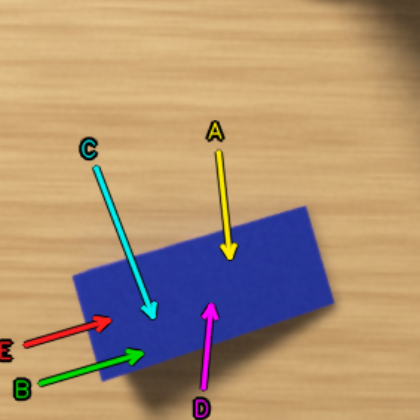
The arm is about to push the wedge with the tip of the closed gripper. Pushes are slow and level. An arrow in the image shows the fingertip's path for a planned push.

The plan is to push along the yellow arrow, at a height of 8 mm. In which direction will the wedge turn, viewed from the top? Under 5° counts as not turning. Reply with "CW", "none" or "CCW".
CW
